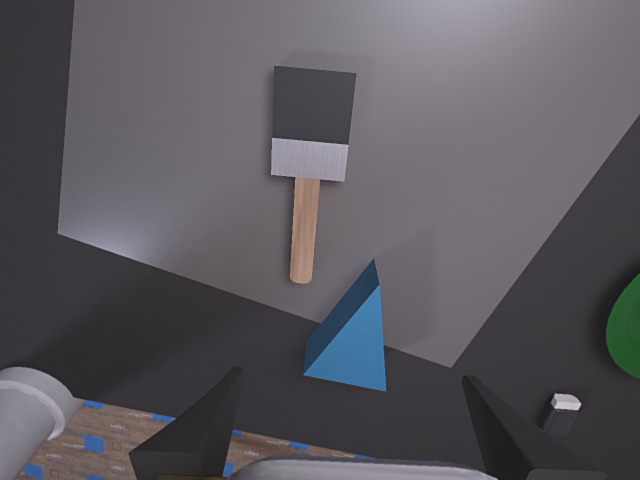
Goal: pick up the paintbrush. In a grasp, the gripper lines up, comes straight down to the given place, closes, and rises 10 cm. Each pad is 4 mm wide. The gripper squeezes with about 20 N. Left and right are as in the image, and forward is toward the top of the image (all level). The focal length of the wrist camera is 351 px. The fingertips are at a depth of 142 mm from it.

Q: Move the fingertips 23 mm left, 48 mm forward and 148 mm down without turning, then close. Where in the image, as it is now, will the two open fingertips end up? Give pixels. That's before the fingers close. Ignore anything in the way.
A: (255, 168) and (375, 170)

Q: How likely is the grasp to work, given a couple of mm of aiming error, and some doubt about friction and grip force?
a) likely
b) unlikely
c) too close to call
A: a
